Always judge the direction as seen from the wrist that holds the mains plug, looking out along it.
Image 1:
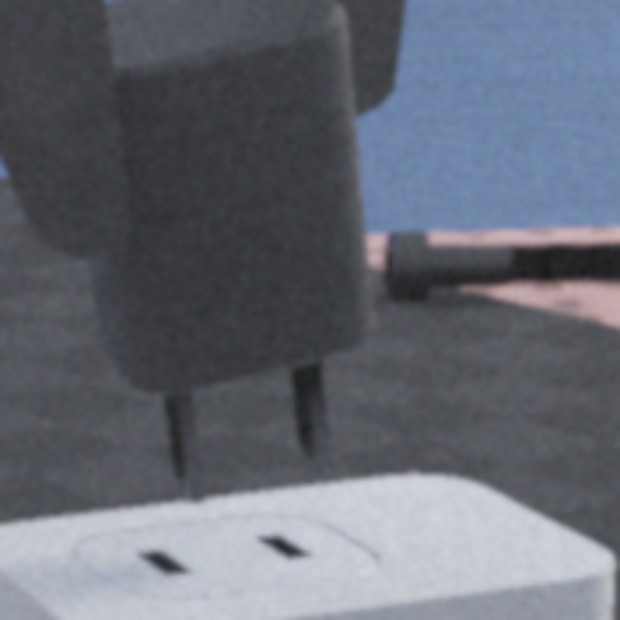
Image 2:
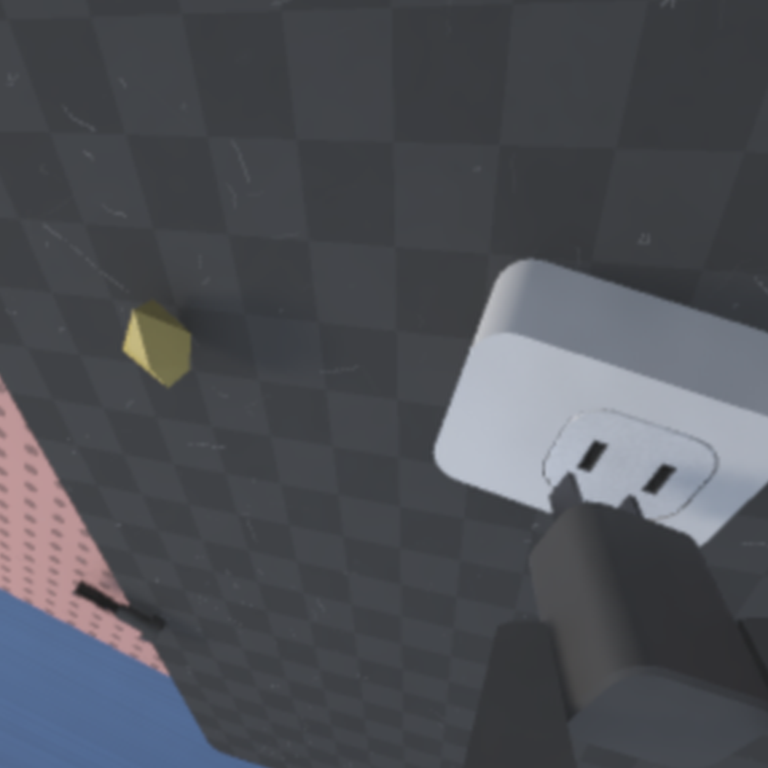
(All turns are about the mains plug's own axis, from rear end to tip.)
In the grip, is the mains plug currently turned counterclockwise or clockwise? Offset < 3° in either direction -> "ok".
clockwise
